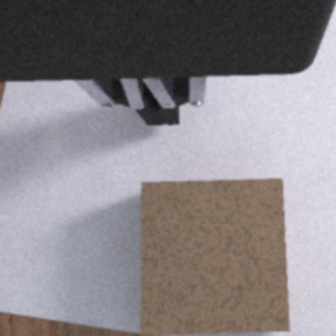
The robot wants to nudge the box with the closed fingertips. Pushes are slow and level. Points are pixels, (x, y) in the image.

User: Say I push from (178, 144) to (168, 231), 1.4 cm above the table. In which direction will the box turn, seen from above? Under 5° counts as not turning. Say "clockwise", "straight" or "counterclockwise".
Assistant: counterclockwise
